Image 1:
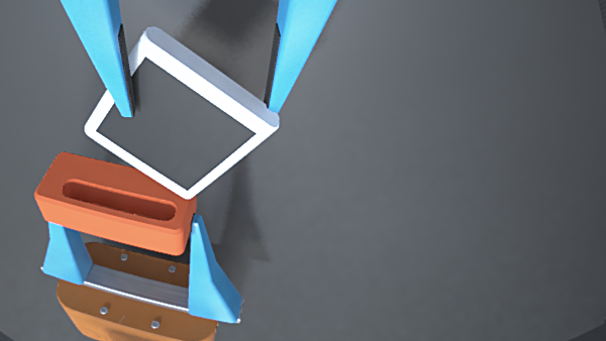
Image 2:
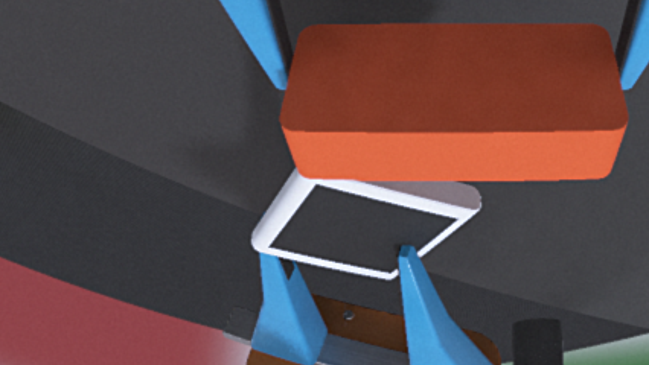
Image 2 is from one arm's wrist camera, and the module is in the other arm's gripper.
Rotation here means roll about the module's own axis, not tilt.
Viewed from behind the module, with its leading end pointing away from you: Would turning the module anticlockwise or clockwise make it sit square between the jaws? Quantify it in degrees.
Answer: anticlockwise, 19°
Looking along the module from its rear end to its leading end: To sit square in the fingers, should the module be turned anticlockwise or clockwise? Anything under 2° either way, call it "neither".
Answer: anticlockwise
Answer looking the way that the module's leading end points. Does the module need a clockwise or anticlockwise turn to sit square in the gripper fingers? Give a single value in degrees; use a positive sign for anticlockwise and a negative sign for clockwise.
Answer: 19
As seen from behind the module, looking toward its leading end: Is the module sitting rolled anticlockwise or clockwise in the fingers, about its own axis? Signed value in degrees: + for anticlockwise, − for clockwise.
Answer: -19
